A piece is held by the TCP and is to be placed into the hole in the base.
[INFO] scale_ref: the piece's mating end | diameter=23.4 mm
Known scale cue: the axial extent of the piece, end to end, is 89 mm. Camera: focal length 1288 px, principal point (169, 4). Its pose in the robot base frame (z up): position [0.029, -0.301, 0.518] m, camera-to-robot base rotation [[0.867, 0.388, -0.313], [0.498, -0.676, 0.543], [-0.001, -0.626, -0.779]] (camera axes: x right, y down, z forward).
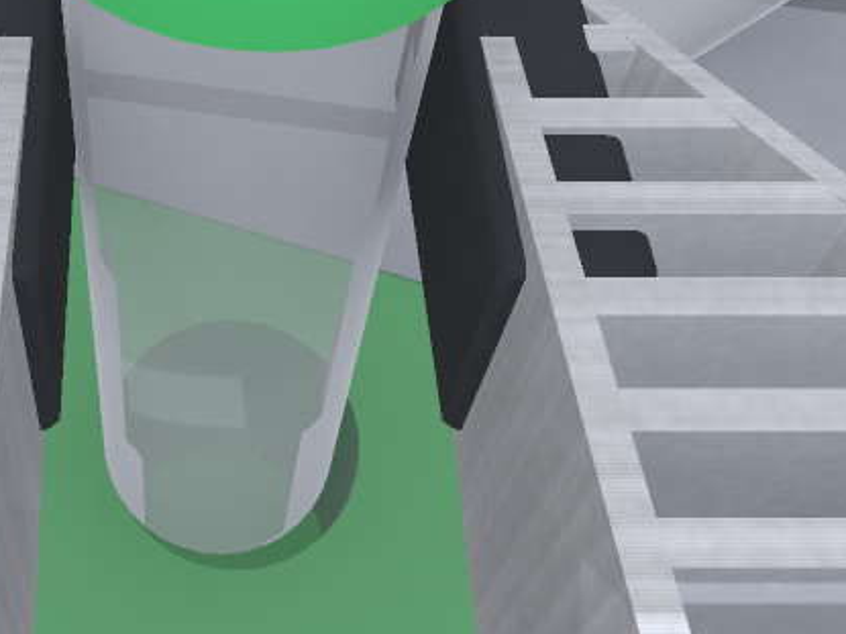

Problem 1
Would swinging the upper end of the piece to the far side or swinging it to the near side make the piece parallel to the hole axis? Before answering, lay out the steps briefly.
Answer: If it were straight, the piece would be seen about 20° from end-on
It's seen about 22° from end-on
Its upper end leans 22 - 20 = 2° to the far side, so its lower end points to the near side
Answer: Near side

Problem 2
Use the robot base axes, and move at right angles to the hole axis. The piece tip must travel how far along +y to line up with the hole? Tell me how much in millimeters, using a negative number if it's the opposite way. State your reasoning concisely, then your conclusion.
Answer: Move right ≈ 1.6 mm, along [0.92, 0.39, 0.00]
Move to the far side ≈ 0.7 mm, along [-0.39, 0.92, 0.00]
y: 1.6 × 0.39 + 0.7 × 0.92 = 1.3 mm
Answer: 1.3

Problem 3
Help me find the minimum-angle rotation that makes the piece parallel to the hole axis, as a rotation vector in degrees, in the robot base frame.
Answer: [2, 1, 0]

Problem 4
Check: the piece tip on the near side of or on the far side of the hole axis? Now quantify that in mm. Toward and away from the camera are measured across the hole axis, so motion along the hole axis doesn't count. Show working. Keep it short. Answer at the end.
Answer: Lower end at (217, 440), hole at (232, 437)
Gap along the axis ≈ 0.5 mm
Pushed straight in, it lands at (217, 442)
Its miss has a component of 6.7 px to the near side
Scale that way ≈ 9.5 px/mm
Offset = 6.7 / 9.5 = 0.7 mm
Answer: 0.7 mm to the near side

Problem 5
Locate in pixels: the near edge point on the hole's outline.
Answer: (221, 568)

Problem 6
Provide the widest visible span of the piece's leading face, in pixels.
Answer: 204

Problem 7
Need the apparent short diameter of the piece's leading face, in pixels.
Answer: 197

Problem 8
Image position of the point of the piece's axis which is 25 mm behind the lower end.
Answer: (225, 328)

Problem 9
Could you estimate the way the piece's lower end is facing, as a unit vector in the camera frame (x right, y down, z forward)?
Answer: [0.00, 0.65, 0.76]

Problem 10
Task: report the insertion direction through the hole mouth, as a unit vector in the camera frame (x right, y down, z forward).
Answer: [0.00, 0.63, 0.78]

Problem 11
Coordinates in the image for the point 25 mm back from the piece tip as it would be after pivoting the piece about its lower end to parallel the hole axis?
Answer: (225, 338)
